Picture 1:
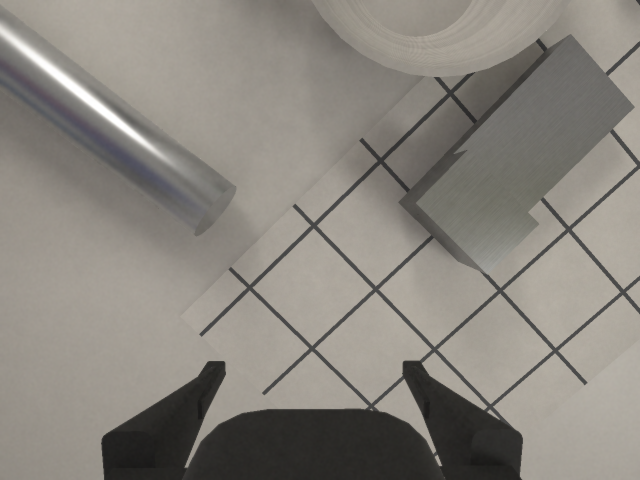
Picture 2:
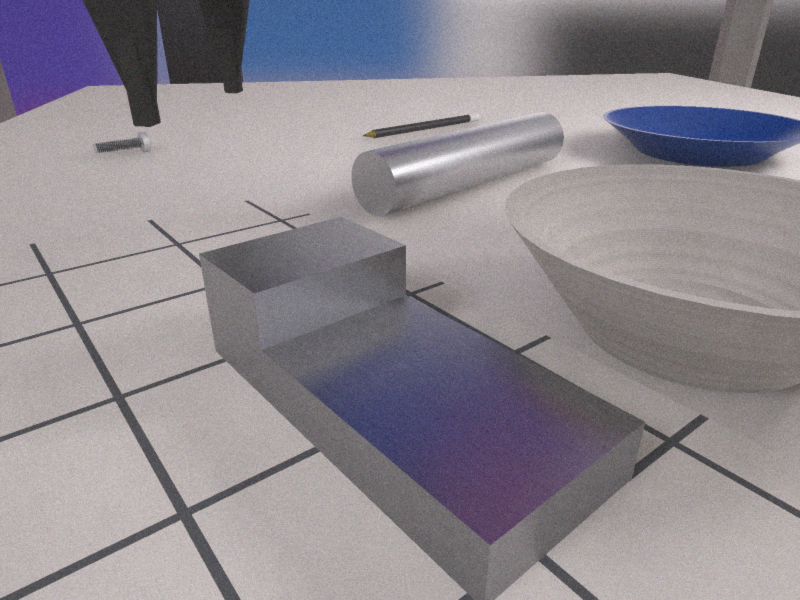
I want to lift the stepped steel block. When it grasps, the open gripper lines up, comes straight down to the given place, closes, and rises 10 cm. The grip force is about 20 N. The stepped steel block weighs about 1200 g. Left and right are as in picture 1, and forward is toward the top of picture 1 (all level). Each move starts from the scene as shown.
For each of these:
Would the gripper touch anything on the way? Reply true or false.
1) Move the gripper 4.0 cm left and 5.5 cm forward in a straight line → false
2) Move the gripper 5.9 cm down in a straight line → false
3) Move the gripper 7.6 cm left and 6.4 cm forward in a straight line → false
